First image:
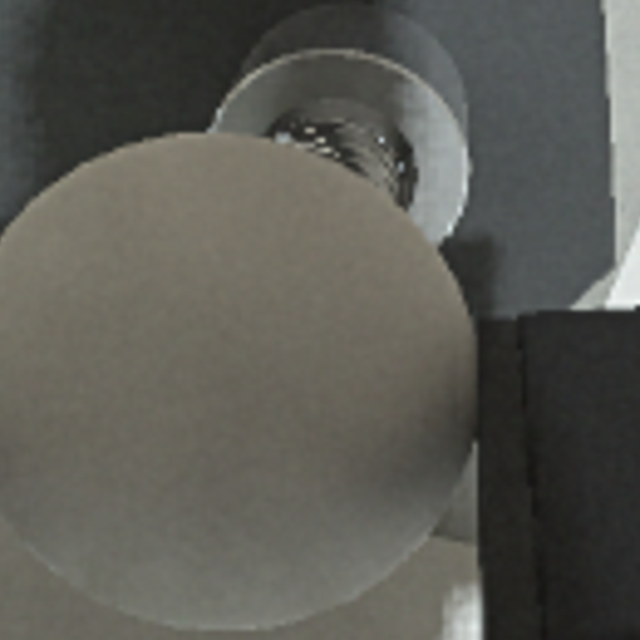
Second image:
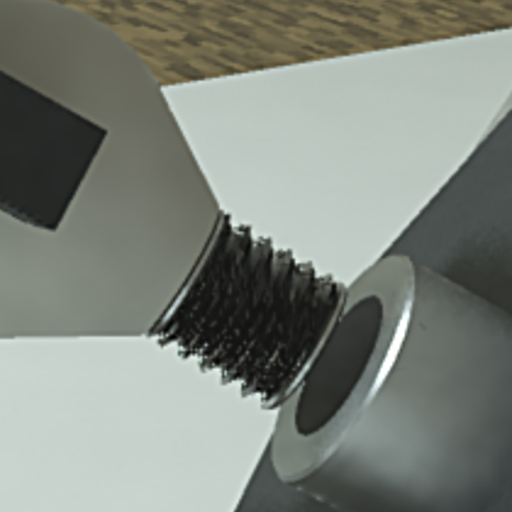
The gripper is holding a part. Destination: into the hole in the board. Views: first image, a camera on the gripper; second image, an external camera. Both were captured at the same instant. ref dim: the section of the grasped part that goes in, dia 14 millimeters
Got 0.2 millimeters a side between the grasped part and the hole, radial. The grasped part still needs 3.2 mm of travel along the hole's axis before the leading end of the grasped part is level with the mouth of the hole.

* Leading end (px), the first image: (331, 189)
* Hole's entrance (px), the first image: (335, 174)
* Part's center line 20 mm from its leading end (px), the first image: (270, 294)
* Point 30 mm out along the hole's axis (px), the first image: (289, 362)
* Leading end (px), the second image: (308, 348)
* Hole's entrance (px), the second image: (338, 365)
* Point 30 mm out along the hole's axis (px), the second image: (55, 211)
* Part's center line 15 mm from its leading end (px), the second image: (168, 264)
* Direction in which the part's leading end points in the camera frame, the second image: [0.85, 0.51, 0.10]
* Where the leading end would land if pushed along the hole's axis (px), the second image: (338, 364)
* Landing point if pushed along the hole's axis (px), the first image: (335, 173)
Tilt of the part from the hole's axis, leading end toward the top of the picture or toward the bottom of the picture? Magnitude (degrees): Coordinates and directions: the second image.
3° down
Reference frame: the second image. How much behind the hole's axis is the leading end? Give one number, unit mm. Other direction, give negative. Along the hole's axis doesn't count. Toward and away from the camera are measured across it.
0
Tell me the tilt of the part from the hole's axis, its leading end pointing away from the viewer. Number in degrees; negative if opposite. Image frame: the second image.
-6
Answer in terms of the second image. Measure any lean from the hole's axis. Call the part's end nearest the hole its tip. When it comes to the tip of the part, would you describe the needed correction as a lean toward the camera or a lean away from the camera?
Away
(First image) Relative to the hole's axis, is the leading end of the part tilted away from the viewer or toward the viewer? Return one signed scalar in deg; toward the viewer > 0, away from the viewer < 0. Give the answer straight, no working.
-1
